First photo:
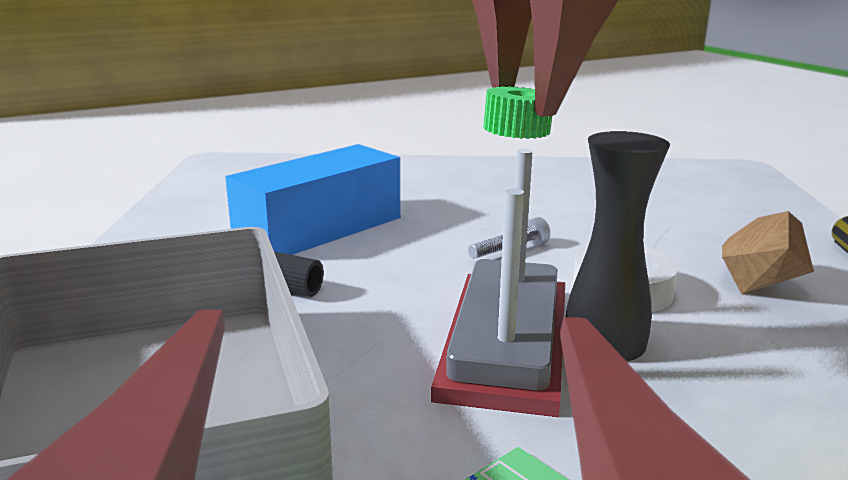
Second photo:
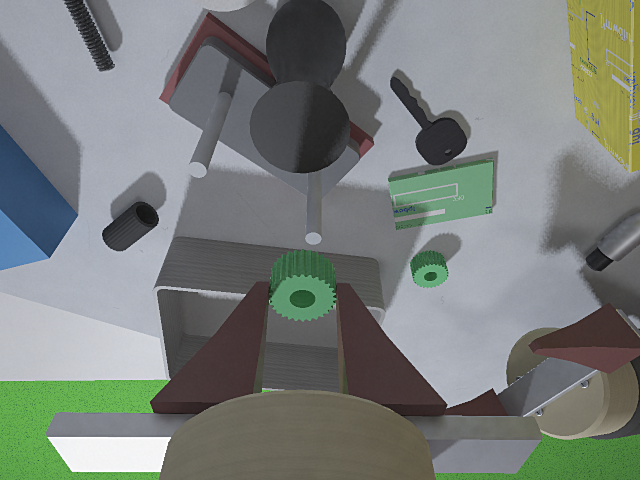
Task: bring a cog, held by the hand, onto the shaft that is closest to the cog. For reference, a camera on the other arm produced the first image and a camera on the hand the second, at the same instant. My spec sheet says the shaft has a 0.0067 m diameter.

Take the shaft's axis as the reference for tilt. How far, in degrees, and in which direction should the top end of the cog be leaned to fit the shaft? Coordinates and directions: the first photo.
3° to the left
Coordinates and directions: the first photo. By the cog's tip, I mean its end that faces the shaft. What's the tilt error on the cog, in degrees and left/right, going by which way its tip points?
3° left
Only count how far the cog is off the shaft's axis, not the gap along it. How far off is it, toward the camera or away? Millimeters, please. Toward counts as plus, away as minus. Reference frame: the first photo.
-3.9 mm
